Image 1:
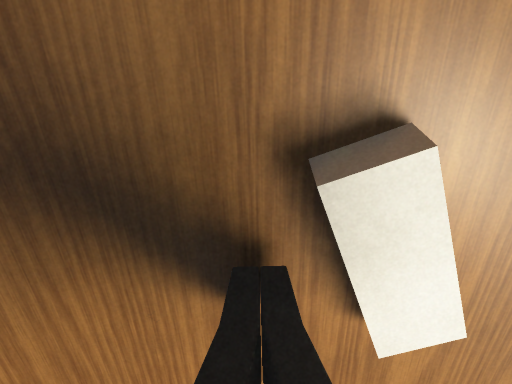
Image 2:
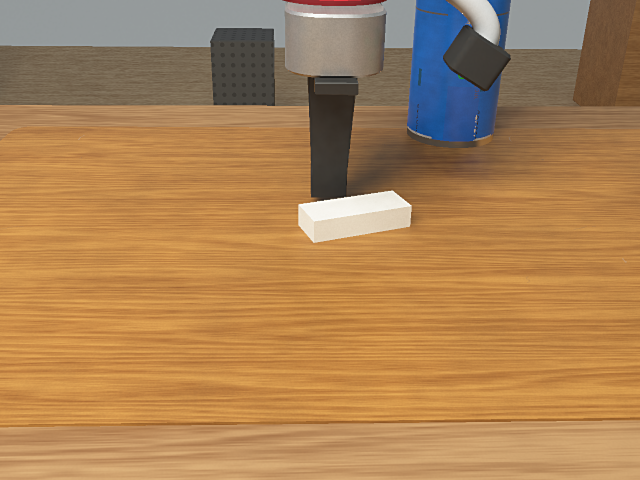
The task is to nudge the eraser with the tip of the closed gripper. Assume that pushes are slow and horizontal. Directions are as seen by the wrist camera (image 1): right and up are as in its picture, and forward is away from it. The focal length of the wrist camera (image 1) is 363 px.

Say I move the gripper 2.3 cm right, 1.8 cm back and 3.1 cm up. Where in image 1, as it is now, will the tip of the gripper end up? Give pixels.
(366, 178)

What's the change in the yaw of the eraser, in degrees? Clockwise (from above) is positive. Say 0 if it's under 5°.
30

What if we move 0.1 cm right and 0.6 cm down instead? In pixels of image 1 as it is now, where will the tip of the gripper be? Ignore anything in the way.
(264, 320)
